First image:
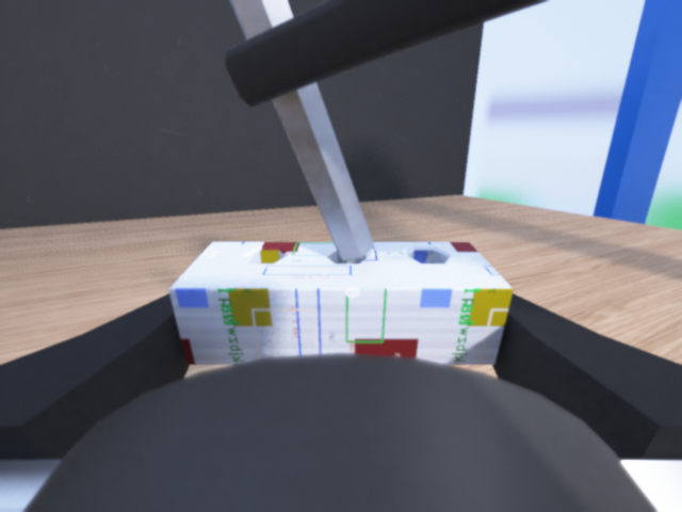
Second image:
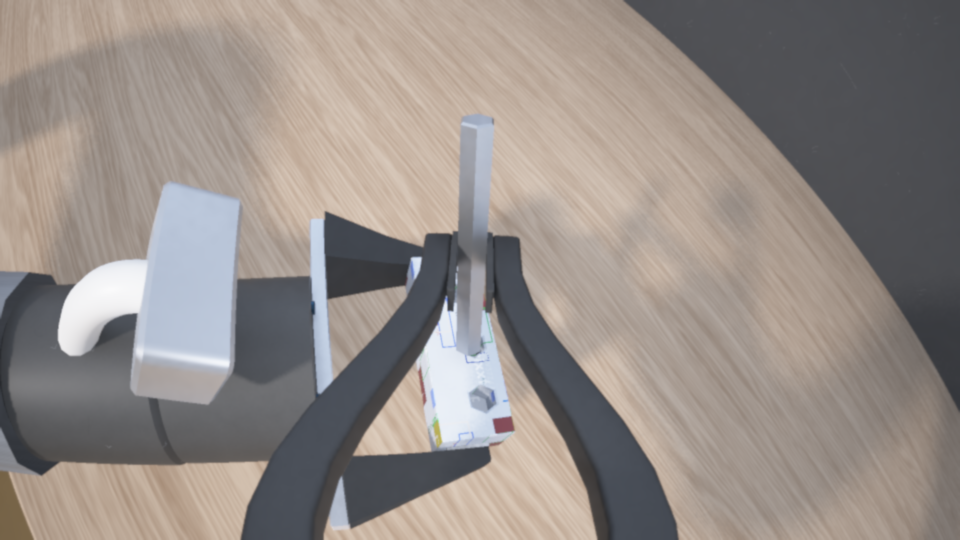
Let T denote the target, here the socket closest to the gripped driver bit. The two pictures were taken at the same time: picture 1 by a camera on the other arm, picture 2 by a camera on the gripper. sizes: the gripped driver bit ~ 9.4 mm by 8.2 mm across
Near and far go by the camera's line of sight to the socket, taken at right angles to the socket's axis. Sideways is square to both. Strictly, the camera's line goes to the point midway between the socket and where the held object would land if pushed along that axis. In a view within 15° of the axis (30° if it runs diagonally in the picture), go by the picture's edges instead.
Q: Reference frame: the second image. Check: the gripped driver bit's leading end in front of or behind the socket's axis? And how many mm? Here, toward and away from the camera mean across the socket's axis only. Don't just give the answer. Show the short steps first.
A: The second image: tip at [468, 346], socket at [471, 343]
The first image: tip at [356, 250], socket at [347, 254]
Let g be the gap along the axis, d the offset away from the second image's camera, and s the offset to the right in the second image
s ≈ -0.5 mm
In the second image it looks -1.8 mm out along the axis: 0.47 g + 0.88 d = -1.8
In the first image it looks 1.0 mm out along the axis: 0.91 g + 0.25 d + 0.33 s = 1.0
Solving: g = 2.2 mm, d = -3.2 mm
=> In front, 3.2 mm

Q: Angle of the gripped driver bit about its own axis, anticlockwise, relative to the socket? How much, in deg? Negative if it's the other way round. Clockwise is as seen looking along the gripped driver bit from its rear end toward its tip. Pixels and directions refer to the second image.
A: -15

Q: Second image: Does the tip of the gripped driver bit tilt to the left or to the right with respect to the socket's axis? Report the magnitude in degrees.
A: Right, 18 deg

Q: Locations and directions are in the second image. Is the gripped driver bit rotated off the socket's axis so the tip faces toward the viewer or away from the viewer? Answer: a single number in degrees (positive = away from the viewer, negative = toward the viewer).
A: -11

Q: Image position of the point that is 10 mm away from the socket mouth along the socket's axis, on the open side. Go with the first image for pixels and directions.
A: [347, 216]

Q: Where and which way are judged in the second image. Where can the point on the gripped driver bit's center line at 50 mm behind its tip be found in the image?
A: [473, 225]

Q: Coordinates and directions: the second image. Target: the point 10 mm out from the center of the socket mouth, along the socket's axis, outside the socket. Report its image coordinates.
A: [478, 330]

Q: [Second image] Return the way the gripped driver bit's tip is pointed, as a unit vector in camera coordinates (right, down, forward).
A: [-0.04, 0.78, 0.62]

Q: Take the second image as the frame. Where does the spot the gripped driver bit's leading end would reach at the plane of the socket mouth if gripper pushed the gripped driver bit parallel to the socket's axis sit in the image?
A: [466, 349]

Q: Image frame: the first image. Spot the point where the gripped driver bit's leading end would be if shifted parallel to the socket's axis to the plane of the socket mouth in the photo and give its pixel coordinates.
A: [356, 258]

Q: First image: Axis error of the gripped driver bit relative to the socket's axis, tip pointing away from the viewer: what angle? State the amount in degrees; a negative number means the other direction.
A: 9
